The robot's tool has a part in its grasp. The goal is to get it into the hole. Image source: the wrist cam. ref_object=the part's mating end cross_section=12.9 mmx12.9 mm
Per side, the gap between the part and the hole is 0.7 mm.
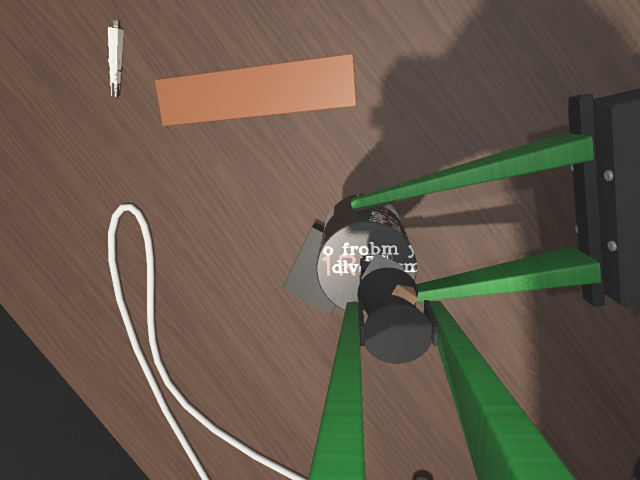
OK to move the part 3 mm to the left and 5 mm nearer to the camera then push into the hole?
No. That move goes the wrong way. Tilt the part's tail end 5.2 degrees nearer to the camera, pivoting on its tip. Twist it 28.7 degrees anticlockwise, as seen from its tail end. Shift the part 3 mm to the left and 5 mm further from the camera. Then slide it straight in.
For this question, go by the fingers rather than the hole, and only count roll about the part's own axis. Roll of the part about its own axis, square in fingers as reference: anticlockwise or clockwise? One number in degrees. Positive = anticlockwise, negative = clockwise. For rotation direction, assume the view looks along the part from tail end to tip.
-28.8
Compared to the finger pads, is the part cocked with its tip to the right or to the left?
left
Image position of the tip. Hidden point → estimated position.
[381, 270]
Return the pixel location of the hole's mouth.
[375, 270]
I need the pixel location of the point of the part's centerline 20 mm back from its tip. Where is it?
[387, 293]
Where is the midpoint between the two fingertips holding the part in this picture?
[393, 308]
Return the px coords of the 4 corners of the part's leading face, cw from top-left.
[376, 253], [401, 265], [387, 287], [362, 276]
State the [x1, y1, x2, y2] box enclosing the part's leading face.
[362, 253, 401, 287]
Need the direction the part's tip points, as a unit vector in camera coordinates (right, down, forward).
[0.02, -0.37, 0.93]
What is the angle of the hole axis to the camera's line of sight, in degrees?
21.0 degrees
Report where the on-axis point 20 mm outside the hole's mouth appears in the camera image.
[378, 287]
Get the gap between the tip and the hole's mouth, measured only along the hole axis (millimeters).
13 mm
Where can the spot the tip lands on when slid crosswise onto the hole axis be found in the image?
[377, 281]
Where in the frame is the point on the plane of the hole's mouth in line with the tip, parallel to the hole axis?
[379, 260]
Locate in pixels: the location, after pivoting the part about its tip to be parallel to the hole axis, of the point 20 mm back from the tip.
[385, 289]
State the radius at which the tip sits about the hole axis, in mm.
5 mm
